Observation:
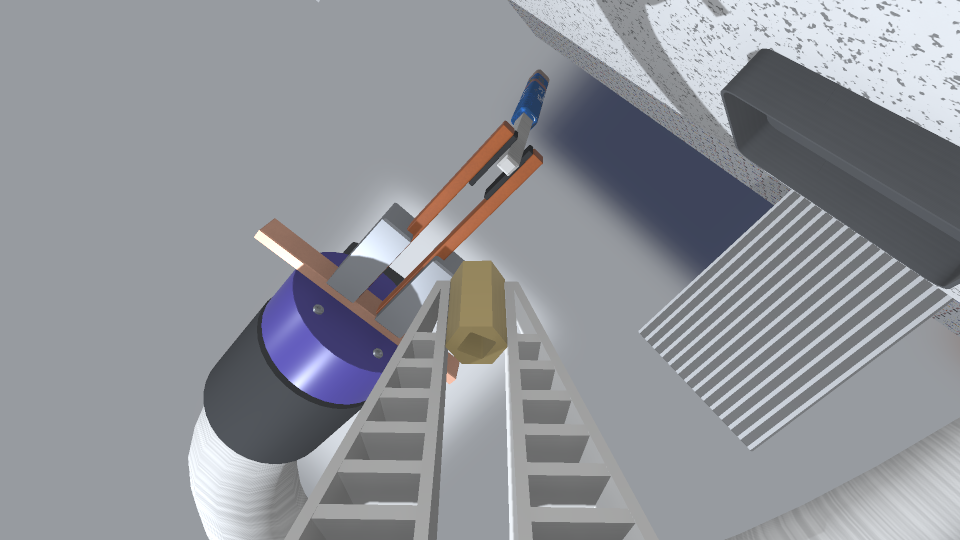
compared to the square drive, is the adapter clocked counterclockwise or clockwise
counterclockwise

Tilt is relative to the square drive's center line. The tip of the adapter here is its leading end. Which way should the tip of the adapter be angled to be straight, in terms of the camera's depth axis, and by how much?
Away from the camera, 2°

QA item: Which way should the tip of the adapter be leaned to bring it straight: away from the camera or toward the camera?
The tip should be leaned 2° away from the camera.

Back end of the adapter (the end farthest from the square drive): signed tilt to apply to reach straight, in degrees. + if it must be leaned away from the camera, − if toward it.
-2°

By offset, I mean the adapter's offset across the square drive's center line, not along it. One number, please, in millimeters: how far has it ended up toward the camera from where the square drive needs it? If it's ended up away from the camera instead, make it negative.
-4.1 mm

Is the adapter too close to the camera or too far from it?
Too far

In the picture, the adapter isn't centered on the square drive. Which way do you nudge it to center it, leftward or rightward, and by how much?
Leftward, 2.6 mm

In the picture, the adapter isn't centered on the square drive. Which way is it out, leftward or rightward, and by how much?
Rightward, 2.6 mm

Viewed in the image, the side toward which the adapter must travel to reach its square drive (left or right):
Left

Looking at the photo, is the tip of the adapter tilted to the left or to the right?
To the left.

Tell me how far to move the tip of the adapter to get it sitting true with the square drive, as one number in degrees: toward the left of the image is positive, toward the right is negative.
-11°
